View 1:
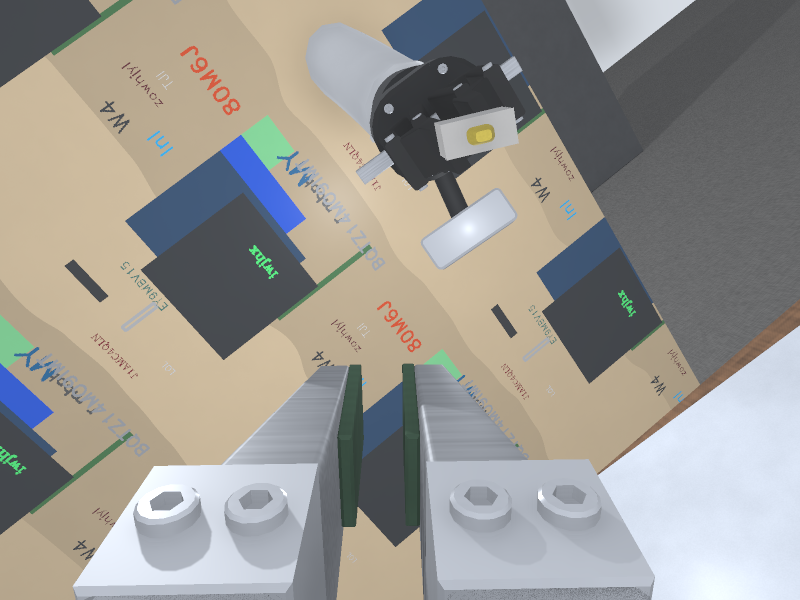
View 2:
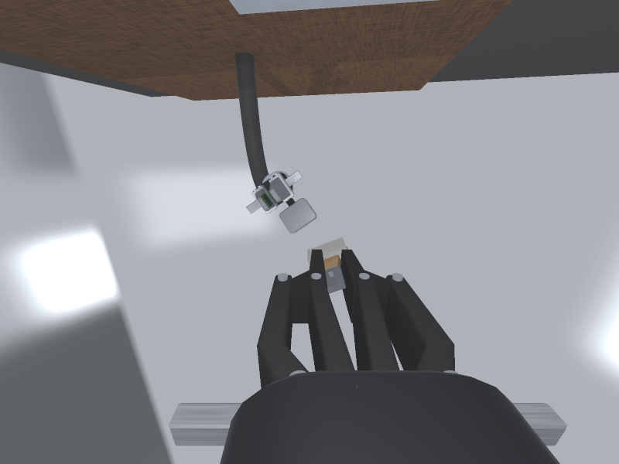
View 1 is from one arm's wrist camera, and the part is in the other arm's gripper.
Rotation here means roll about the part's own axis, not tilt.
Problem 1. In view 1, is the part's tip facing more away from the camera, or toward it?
Toward
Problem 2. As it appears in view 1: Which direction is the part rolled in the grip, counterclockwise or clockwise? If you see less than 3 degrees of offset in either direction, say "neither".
Clockwise
